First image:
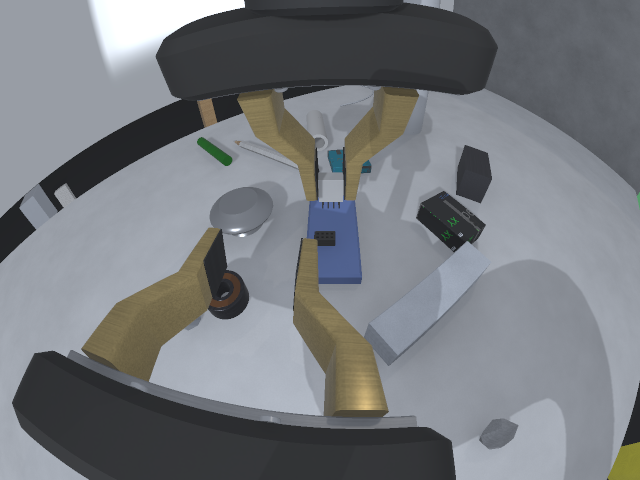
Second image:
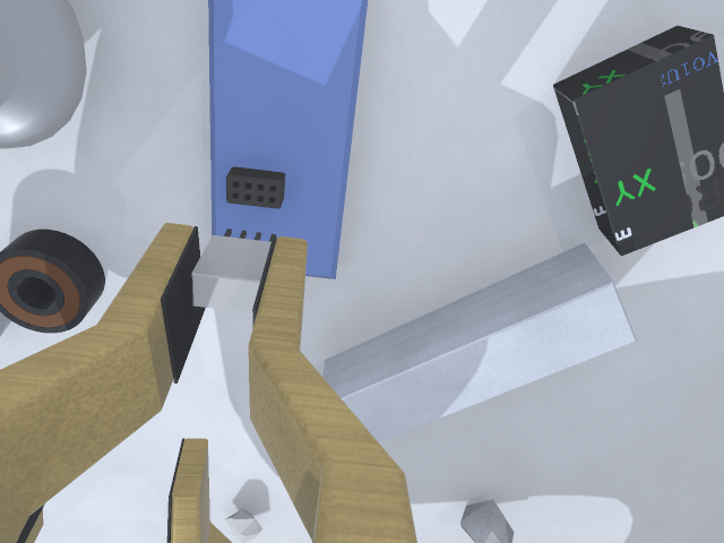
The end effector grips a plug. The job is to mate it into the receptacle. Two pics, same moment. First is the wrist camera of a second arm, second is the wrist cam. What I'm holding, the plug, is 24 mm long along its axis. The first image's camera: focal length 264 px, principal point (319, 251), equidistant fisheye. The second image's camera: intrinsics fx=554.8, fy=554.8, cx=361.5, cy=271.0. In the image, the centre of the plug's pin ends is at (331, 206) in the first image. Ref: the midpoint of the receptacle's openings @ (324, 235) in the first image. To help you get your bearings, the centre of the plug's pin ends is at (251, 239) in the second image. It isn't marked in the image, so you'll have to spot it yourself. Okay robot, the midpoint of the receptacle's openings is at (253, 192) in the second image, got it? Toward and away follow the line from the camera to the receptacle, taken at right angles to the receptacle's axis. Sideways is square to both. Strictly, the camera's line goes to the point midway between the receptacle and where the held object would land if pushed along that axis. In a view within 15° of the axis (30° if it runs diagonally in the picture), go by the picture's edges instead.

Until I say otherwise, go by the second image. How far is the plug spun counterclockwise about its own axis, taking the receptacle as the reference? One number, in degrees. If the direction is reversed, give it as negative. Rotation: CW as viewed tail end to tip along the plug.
0
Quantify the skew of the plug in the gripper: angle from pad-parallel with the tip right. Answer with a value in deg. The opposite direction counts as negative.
-1
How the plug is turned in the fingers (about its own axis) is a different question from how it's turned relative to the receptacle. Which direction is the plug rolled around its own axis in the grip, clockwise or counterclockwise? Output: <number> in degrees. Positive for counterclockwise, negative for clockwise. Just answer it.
0
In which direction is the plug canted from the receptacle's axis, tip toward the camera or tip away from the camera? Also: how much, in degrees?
0 degrees
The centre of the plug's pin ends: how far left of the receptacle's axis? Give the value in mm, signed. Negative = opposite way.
-4.2
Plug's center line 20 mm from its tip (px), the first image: (330, 181)
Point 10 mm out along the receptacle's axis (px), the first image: (324, 225)
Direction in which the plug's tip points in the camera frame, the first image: [0.04, 0.61, 0.79]
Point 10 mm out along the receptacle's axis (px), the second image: (247, 206)
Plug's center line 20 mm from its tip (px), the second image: (233, 283)
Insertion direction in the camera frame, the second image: [0.01, -0.50, 0.86]
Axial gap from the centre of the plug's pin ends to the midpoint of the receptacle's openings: 28.5 mm
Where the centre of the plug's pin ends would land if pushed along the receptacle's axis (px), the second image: (269, 194)
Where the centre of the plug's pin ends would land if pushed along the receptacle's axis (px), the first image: (330, 235)
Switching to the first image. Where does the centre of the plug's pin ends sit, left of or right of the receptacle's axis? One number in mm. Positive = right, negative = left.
4.5
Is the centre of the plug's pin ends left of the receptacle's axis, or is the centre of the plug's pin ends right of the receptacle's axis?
Right
